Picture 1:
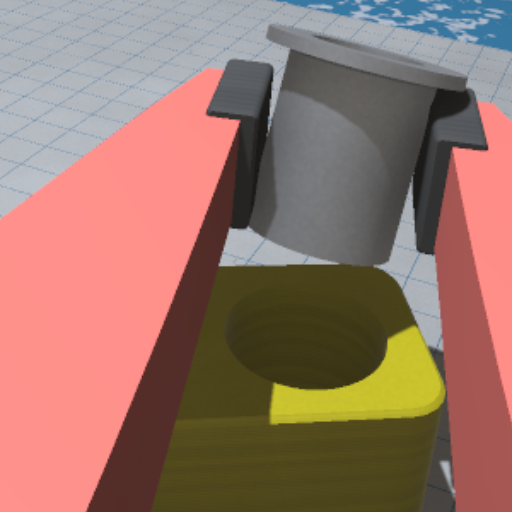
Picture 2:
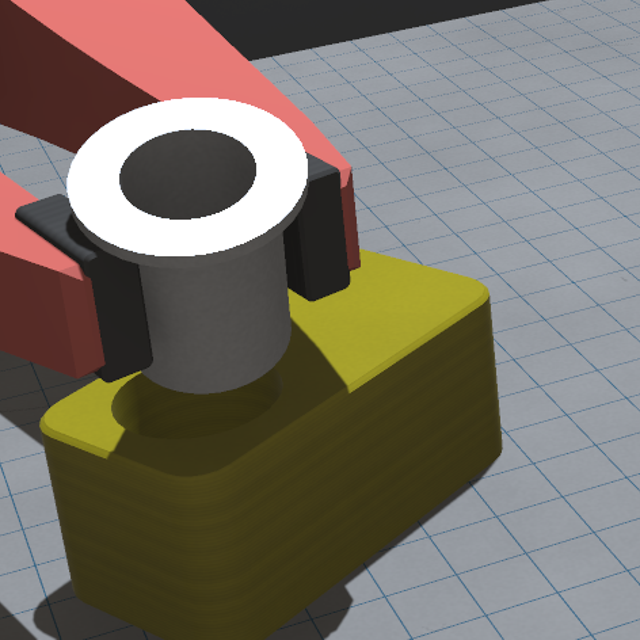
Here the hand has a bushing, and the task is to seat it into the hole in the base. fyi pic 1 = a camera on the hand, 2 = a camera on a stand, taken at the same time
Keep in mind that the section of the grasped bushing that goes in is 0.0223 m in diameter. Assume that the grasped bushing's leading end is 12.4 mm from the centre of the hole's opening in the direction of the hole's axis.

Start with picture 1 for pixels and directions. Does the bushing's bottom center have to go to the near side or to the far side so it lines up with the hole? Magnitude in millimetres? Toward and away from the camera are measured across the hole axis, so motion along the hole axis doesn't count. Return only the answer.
6.8 mm to the near side
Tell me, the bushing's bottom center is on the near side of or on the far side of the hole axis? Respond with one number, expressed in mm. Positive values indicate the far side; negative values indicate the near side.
6.8
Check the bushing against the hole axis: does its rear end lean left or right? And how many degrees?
8° right
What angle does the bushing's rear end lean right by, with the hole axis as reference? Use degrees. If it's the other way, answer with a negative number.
8
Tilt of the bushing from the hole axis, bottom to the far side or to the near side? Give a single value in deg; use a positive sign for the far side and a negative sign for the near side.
-18
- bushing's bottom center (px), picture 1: (317, 237)
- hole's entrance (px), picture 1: (306, 332)
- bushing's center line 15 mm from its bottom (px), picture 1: (343, 141)
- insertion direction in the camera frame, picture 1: [-0.10, 0.91, 0.40]
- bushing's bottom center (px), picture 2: (209, 332)
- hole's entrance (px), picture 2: (197, 394)
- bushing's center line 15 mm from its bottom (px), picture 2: (199, 253)
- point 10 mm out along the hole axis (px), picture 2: (187, 332)
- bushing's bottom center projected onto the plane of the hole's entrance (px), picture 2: (221, 411)
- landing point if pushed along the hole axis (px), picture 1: (309, 305)
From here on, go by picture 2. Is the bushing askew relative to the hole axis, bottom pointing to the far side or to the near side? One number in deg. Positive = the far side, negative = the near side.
19
